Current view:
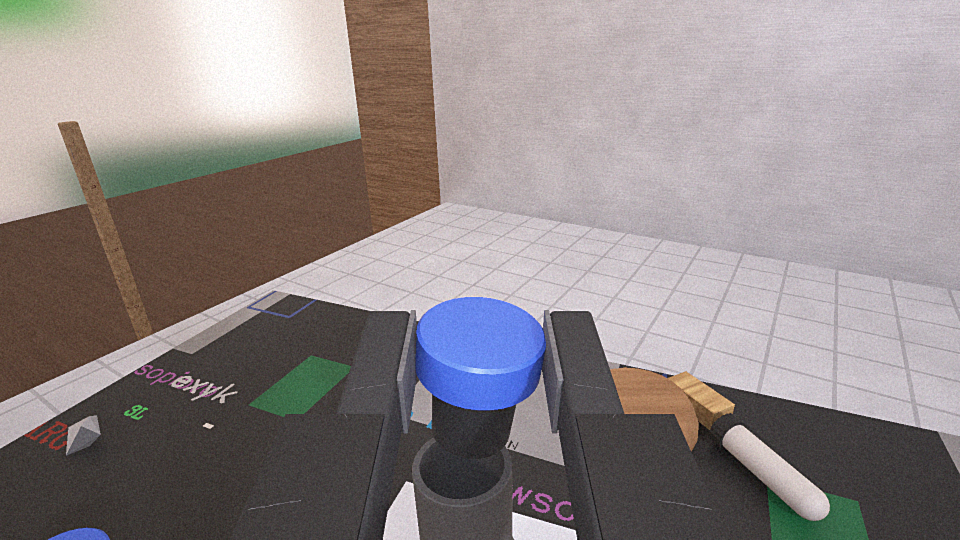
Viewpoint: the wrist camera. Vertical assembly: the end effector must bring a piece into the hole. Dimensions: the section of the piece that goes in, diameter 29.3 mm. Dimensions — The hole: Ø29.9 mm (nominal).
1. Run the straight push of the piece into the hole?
Not yet. Tilt the piece's rear end 7 deg left and 3 deg to the far side, pivoting on its bottom. Shift the piece 3.8 mm left and 5.8 mm to the near side. Then guide it straight in.

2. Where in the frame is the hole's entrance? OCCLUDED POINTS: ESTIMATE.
[462, 463]

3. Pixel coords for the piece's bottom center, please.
[470, 427]

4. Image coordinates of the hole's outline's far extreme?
[460, 433]

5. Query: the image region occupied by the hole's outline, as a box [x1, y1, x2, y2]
[419, 433, 504, 499]

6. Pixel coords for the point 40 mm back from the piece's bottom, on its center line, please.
[481, 334]

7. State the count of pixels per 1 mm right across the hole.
2.9

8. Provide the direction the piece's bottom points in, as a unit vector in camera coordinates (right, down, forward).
[-0.09, 0.88, 0.47]

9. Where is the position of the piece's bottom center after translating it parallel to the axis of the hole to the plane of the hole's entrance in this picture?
[472, 450]
